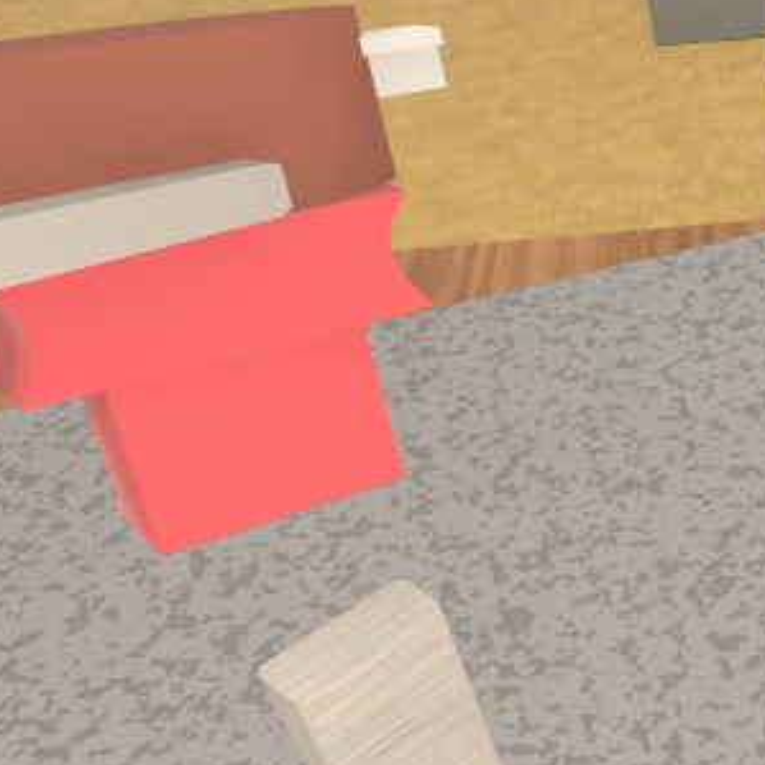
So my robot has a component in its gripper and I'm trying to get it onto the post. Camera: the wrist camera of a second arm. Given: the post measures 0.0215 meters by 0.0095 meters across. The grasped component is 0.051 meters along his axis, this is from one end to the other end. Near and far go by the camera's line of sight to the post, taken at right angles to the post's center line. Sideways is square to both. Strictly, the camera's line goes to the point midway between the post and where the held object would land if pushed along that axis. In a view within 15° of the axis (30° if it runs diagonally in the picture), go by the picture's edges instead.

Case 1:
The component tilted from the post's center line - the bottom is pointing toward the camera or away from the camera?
Toward

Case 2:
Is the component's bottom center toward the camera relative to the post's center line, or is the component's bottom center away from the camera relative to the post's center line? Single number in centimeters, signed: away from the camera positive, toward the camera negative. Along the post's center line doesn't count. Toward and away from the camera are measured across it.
-0.06

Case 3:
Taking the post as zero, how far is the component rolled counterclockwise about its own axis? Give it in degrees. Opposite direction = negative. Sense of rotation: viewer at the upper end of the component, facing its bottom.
-9

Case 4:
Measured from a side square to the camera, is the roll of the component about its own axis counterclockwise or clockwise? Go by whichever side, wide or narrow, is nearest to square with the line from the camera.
Counterclockwise

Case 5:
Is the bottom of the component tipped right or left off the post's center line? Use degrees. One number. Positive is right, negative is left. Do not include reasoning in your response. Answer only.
-6

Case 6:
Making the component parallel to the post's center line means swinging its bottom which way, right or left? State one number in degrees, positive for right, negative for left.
6

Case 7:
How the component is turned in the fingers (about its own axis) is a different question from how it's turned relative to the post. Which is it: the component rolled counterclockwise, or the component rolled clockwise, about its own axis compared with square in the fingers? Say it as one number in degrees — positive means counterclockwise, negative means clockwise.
-9

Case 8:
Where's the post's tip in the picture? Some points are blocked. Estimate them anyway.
(350, 637)

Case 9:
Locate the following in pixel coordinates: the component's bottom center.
(268, 498)

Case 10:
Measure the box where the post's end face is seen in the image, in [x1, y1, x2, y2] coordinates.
[253, 576, 444, 705]

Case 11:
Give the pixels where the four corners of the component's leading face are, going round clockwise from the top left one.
(124, 520), (360, 446), (407, 477), (160, 558)

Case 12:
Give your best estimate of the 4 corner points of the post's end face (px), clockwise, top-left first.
(253, 670), (401, 576), (444, 606), (295, 705)

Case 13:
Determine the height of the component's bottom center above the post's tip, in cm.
2.48 cm

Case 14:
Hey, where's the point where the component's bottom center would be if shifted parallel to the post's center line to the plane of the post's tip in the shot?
(337, 646)
